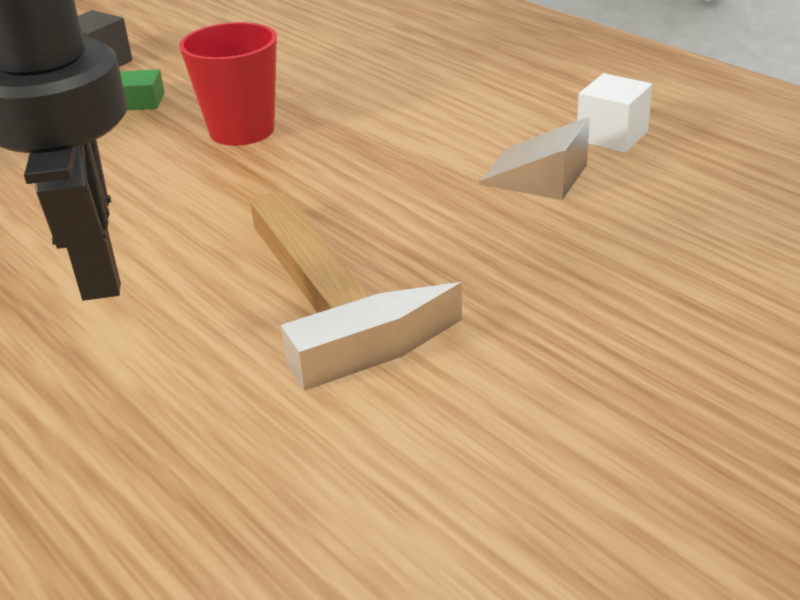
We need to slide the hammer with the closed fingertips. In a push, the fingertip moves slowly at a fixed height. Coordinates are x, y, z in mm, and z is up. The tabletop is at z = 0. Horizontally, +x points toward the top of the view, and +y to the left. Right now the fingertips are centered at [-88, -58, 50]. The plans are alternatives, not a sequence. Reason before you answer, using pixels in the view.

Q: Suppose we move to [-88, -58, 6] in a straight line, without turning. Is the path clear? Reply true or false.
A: Path of the gripper's tip: [101, 291] to [117, 349]
Height above the table: 50 mm to 6 mm
Nothing is in the way.
Answer: true

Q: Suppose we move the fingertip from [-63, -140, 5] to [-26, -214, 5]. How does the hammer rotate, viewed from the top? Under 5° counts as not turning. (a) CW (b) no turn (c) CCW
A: Center of mass: [357, 327]
Path: [253, 322] to [370, 285]
Looking along the push, its line passes 50 mm left of the center of mass.
Pushing on the left turns it clockwise.
Answer: a

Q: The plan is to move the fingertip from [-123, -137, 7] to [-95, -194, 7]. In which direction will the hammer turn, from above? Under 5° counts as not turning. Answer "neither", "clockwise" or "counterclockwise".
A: Center of mass: [357, 327]
Path: [236, 380] to [336, 346]
Looking along the push, its line passes 3 mm right of the center of mass.
That leaves almost no lever to turn it.
Answer: neither
